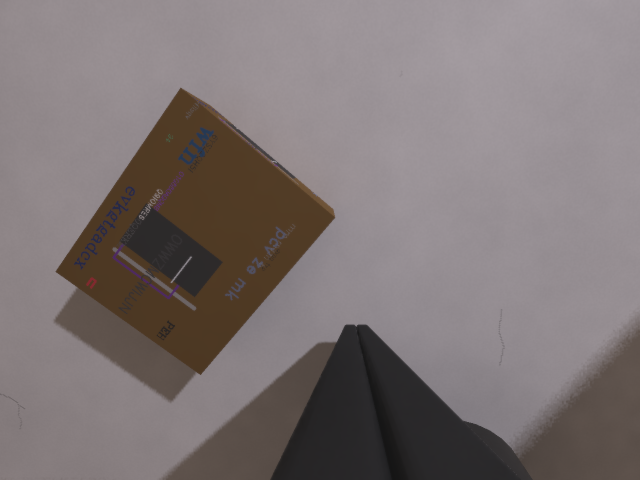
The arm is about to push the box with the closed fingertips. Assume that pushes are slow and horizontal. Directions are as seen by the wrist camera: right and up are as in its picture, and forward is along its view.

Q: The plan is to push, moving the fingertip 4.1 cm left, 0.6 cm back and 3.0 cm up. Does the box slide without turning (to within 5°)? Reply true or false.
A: true

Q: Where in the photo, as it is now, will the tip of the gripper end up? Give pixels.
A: (237, 257)

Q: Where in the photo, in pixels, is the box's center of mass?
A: (205, 237)
